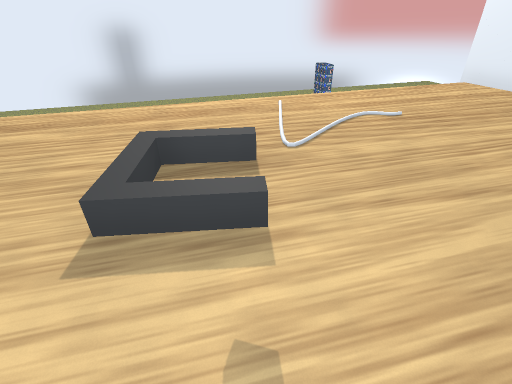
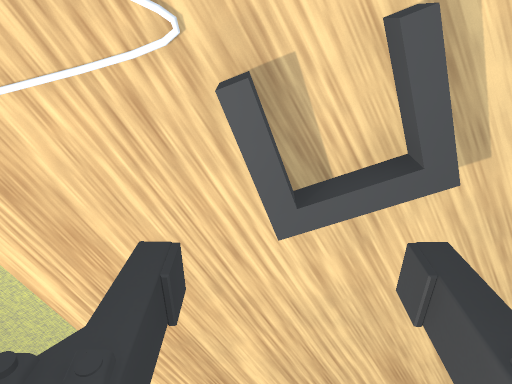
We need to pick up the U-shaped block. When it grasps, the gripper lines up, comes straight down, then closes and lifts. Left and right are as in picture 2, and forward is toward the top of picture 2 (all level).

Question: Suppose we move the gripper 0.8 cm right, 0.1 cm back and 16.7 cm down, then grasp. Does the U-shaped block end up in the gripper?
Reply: No
